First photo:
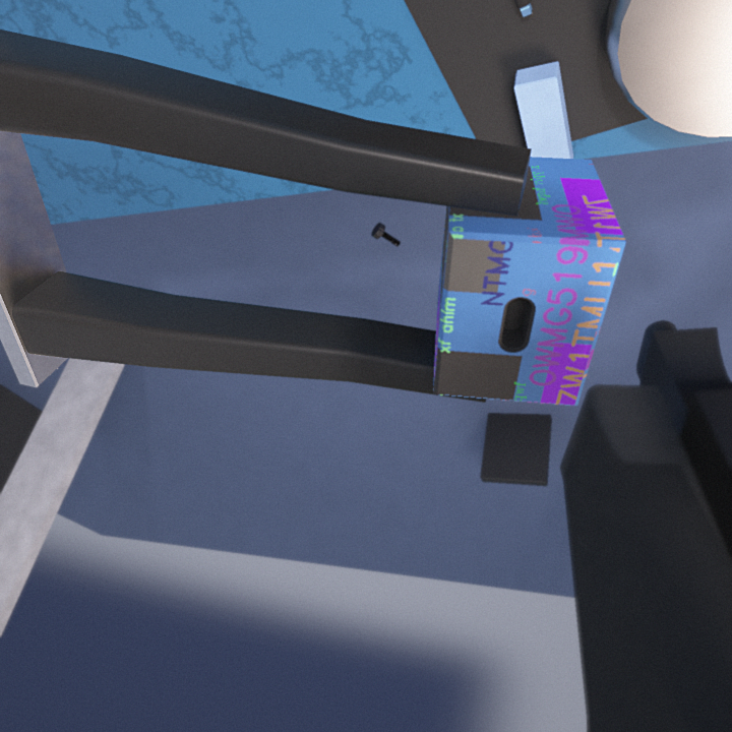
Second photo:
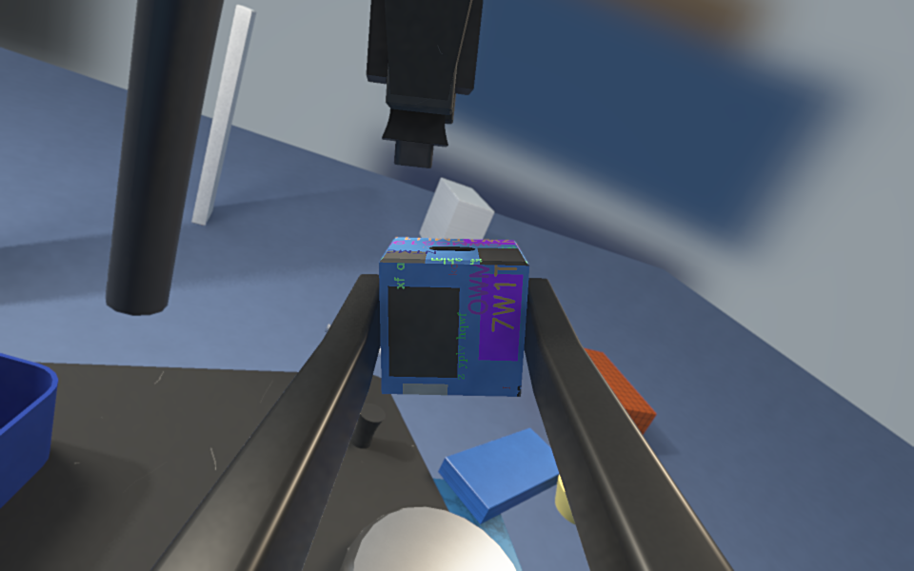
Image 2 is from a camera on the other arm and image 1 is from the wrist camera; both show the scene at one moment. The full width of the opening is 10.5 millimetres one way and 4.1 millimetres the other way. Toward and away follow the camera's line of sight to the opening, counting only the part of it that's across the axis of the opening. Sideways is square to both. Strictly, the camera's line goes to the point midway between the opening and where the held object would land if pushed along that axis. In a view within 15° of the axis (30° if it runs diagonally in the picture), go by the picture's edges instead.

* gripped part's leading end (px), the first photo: (654, 348)
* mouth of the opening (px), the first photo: (516, 325)
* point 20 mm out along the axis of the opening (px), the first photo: (526, 405)
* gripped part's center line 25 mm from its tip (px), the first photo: (724, 507)
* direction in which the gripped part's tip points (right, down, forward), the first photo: [0.03, -0.69, 0.72]
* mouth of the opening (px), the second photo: (452, 248)
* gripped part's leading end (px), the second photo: (412, 166)
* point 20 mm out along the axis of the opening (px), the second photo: (454, 166)
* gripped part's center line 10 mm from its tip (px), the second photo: (416, 128)
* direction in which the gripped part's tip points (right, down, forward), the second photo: [-0.11, 0.97, 0.20]
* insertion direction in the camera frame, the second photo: [-0.02, 0.96, 0.28]
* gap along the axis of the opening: 19 mm
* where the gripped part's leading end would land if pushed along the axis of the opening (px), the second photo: (412, 236)
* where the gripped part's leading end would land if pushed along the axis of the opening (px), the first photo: (625, 274)
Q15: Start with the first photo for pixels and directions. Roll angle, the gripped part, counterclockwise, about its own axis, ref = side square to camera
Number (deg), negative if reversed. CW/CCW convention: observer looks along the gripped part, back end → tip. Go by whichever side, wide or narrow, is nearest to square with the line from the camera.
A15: -26
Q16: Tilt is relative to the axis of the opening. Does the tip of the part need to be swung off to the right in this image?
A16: Yes.
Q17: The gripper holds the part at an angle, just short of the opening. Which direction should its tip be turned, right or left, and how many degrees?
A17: Right, 3 degrees
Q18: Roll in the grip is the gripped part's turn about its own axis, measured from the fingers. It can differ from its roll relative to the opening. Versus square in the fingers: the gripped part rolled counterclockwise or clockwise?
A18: counterclockwise
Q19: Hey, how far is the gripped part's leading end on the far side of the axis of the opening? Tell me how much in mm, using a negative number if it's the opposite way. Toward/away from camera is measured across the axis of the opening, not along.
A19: -5
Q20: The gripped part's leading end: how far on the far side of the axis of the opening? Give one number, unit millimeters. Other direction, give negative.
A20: -5
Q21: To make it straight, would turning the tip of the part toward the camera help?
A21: No
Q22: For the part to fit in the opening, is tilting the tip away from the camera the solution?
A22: Yes
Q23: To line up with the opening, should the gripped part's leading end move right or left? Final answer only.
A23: left
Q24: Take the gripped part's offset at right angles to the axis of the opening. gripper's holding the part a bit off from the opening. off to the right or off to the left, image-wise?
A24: to the right
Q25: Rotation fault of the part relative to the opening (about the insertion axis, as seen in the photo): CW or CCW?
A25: CCW
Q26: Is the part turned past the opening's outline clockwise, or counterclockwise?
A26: counterclockwise
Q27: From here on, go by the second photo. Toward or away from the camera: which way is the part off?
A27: Away from the camera
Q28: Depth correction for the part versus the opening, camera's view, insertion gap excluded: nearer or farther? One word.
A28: nearer
